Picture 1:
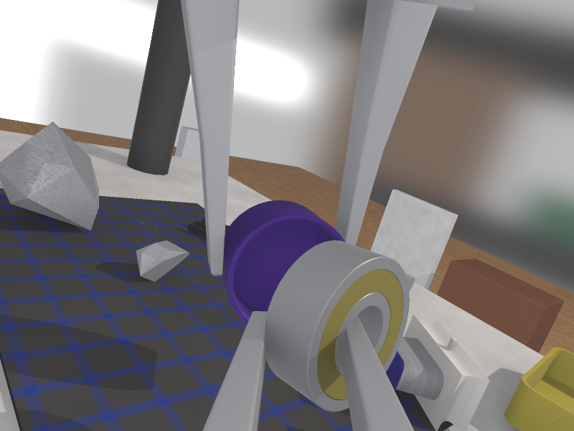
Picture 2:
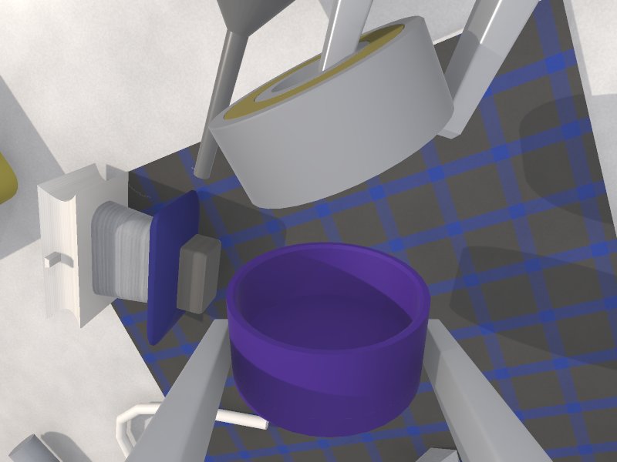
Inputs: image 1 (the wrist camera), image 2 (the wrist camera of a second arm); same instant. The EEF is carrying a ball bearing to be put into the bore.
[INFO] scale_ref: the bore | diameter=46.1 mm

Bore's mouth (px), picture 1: (291, 277)
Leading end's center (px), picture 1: (320, 311)
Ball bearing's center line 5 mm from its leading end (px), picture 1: (332, 318)
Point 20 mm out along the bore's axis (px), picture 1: (308, 299)
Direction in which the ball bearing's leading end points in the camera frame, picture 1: [-0.68, -0.23, 0.70]
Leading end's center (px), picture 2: (345, 147)
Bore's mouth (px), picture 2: (327, 287)
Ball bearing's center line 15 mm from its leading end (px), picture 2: (314, 80)
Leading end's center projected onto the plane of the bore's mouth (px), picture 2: (340, 298)
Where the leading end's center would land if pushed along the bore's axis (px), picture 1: (285, 266)
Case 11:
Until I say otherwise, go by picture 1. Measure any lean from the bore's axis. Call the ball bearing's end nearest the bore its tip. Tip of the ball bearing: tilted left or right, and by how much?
Left by 25.9°
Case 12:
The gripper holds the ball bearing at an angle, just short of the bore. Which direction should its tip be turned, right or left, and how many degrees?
Right, 25.9 degrees
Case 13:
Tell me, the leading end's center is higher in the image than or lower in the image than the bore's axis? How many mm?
Higher, 4.8 mm
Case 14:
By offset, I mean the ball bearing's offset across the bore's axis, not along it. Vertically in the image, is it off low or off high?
High
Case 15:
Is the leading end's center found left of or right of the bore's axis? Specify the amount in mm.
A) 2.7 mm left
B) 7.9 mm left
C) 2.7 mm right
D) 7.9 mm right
A
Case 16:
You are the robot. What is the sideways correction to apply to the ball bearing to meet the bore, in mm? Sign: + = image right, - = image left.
+2.7 mm
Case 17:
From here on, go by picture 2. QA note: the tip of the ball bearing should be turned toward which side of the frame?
Left
